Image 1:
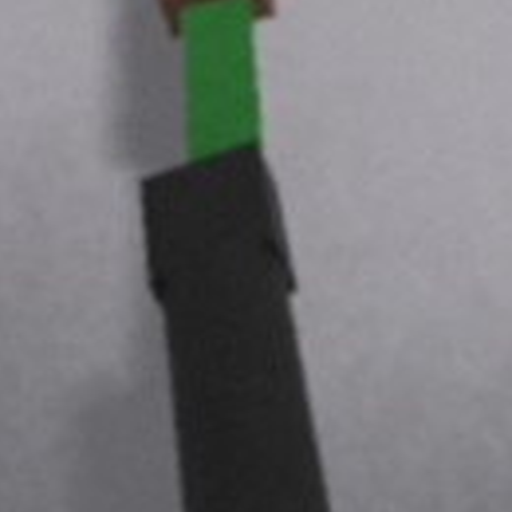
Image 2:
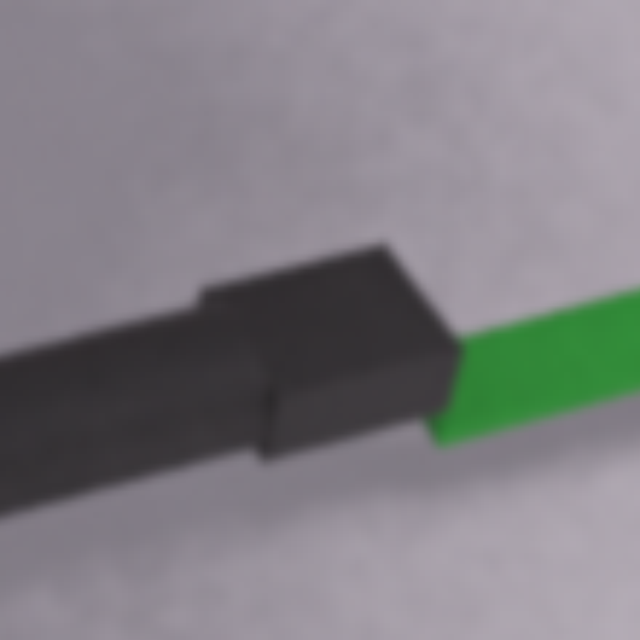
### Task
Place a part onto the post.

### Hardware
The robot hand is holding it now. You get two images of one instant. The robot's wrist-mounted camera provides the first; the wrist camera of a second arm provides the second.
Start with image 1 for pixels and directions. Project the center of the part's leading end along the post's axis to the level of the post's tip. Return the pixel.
(208, 175)
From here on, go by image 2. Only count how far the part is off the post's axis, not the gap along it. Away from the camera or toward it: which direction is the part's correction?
Away from the camera.
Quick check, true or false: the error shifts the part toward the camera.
True
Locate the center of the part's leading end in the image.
(418, 326)
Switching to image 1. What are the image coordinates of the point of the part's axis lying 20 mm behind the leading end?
(229, 326)
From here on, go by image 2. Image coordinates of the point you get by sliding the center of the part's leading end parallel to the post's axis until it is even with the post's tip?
(431, 322)
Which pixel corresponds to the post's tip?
(418, 400)
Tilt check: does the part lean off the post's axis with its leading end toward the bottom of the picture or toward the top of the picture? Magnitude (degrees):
0 degrees
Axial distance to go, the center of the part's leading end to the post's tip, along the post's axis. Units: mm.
1.0 mm
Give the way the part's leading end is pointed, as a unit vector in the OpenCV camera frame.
[0.89, -0.26, 0.36]
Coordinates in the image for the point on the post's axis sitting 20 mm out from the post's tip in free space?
(161, 471)
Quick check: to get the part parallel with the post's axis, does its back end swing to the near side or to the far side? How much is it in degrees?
9 degrees to the far side
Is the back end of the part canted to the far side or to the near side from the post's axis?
near side
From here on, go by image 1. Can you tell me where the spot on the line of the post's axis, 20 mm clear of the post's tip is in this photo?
(240, 403)
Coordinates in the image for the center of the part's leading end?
(208, 182)
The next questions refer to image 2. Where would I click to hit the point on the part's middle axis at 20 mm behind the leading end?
(165, 392)
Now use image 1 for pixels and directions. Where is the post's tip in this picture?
(230, 236)
